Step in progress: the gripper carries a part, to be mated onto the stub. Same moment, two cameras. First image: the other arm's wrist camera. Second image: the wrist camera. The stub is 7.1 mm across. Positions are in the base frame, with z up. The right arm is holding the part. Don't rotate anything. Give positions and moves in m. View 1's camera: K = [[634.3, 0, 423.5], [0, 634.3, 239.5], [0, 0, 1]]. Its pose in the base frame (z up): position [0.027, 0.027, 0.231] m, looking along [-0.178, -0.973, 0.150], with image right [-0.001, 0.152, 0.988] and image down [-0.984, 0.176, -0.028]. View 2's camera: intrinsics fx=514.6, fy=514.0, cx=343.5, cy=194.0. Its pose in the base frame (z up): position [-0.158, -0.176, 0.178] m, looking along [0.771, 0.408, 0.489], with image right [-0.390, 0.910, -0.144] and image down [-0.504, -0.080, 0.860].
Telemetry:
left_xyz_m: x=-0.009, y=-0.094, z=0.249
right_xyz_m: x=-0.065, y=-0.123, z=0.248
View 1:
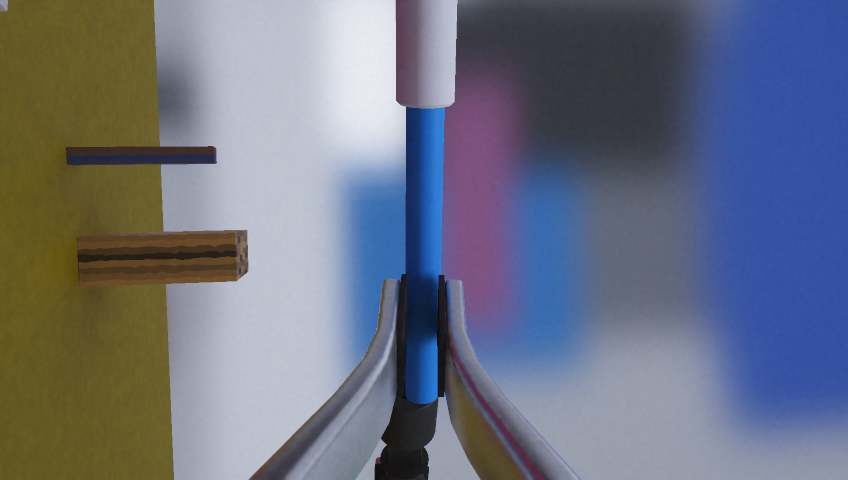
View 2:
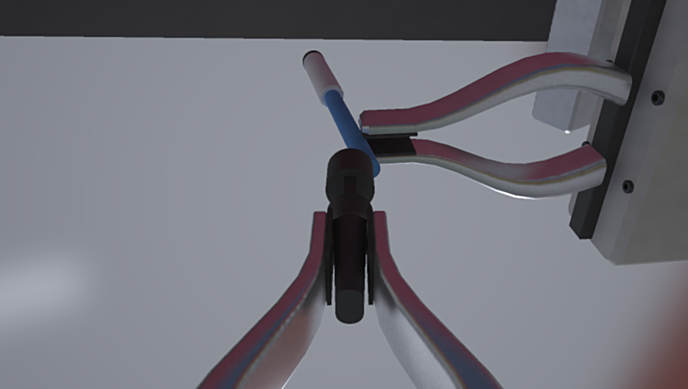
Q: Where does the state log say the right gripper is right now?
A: x=-0.065, y=-0.123, z=0.248
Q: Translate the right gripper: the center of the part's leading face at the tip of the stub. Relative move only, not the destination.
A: x=0.001, y=0.008, z=0.002
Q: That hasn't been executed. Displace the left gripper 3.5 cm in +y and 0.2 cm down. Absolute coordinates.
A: x=-0.009, y=-0.059, z=0.247
